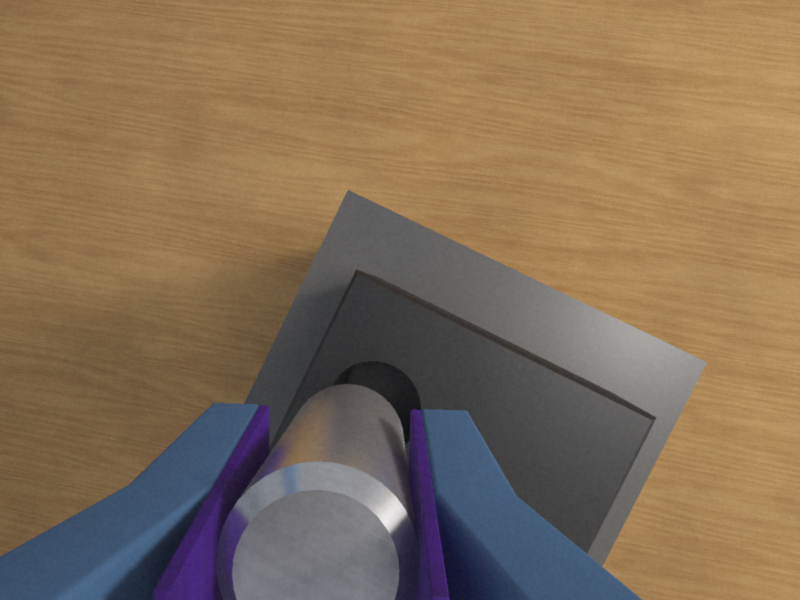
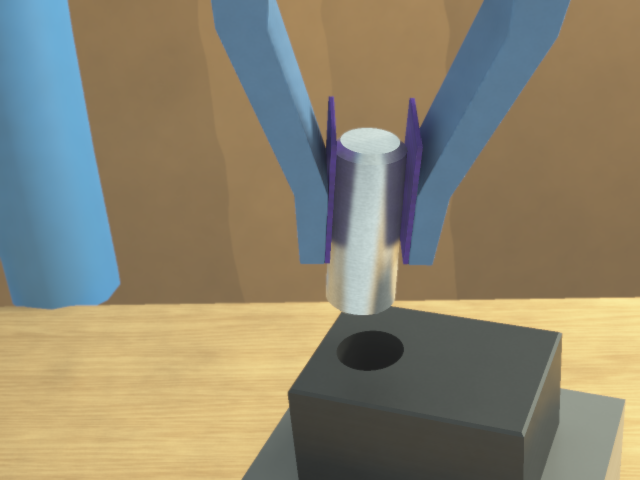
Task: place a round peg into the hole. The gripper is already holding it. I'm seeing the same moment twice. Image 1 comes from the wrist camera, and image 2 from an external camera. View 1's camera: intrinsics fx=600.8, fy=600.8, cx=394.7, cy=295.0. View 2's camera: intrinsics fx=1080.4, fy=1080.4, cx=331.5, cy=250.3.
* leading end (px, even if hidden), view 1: (347, 437)
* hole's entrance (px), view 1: (373, 409)
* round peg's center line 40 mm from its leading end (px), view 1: (325, 530)
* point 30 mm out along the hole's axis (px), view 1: (346, 442)
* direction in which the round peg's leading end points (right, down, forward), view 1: [-0.02, -0.01, 1.00]
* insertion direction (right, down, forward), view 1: [0.10, 0.01, 1.00]
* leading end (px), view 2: (359, 300)
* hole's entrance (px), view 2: (370, 350)
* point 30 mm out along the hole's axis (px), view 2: (363, 261)
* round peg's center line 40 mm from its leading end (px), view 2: (368, 173)
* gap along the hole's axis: 18.5 mm
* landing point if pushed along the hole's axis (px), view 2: (364, 354)
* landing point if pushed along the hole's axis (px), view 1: (363, 417)
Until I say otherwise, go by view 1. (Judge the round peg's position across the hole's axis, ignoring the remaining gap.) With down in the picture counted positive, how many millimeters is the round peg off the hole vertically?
1.7 mm
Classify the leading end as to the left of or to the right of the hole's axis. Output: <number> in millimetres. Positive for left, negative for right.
1.9
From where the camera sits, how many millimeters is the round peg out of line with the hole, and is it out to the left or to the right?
1.9 mm, to the left
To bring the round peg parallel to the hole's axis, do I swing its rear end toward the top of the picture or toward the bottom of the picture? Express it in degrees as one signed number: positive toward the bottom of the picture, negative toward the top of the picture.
-2
